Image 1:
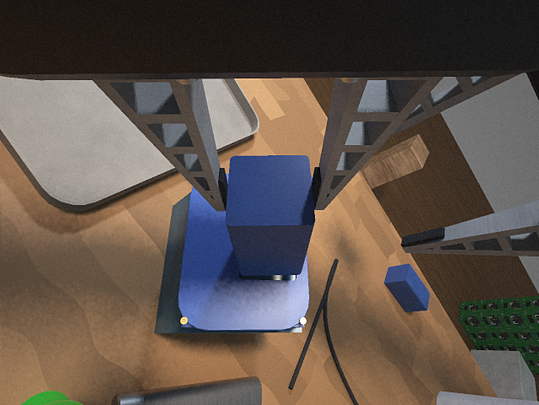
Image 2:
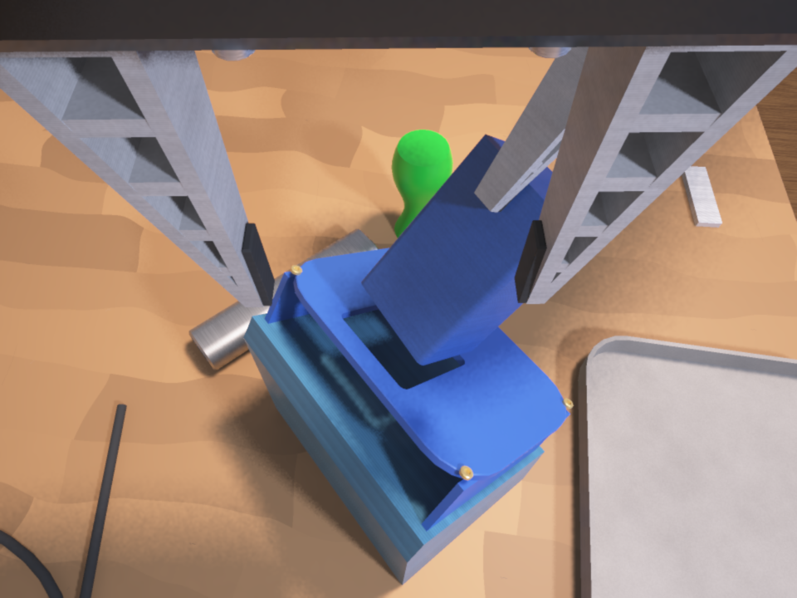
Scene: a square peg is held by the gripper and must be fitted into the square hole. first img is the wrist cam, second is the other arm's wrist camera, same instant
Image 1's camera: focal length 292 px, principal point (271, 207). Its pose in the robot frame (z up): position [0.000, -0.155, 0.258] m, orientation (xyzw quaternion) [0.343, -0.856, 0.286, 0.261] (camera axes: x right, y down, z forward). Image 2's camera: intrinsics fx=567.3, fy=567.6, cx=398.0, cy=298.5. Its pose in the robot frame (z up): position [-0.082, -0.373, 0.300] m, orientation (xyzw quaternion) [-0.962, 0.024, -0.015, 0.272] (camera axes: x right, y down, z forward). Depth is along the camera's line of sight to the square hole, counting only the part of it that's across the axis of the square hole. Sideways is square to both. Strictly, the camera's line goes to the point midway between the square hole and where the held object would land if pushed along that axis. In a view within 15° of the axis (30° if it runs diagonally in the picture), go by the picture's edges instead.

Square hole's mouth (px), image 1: (267, 251)
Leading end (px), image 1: (270, 246)
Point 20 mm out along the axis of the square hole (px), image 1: (271, 243)
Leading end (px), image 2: (419, 316)
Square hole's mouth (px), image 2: (405, 339)
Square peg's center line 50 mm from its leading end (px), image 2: (509, 222)
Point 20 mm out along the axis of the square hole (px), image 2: (428, 302)
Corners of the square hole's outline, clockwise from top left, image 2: (338, 314), (406, 297), (467, 363), (403, 391)
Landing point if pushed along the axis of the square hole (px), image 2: (404, 339)
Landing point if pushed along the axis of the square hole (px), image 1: (268, 251)
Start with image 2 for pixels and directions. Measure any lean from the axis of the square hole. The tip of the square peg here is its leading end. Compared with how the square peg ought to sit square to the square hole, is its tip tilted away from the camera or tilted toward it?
Toward it
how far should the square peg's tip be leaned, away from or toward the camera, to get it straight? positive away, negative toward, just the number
+4°
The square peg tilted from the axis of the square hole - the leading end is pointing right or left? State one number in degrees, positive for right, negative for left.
-10
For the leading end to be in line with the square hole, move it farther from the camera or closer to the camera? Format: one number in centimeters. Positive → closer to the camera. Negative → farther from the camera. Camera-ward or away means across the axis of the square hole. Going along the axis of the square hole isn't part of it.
0.0
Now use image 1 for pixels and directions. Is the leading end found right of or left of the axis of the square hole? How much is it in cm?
0.0 cm
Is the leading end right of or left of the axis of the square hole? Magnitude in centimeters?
0.0 cm
